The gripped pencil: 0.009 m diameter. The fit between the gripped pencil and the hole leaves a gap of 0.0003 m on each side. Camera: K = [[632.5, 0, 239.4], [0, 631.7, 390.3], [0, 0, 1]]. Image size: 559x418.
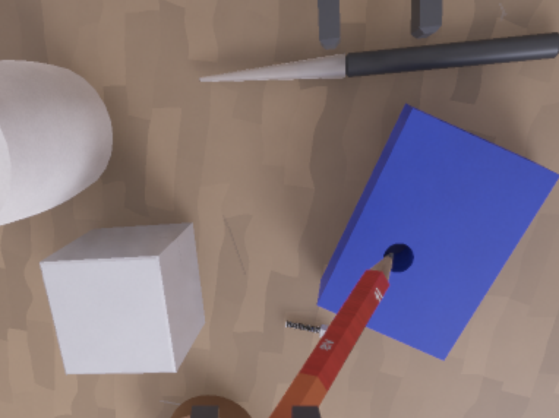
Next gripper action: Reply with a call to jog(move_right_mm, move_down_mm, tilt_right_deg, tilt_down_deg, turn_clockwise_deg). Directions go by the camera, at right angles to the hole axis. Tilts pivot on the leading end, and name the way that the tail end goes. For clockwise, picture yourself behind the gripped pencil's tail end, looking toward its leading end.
jog(3.4, 5.4, 18, -14, 0)

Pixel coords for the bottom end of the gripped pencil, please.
[391, 253]

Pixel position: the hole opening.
[398, 258]

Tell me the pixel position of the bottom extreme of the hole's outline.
[396, 272]

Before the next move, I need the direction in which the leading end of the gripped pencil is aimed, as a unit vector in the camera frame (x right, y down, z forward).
[0.45, -0.61, 0.66]

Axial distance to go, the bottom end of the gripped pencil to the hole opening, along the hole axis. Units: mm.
16 mm

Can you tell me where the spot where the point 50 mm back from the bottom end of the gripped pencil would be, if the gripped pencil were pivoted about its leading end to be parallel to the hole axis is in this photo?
[403, 310]

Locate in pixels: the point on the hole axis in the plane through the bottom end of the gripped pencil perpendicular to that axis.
[401, 272]

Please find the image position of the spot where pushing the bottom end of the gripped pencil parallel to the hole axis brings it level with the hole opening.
[389, 241]

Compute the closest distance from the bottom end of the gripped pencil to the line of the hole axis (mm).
6 mm
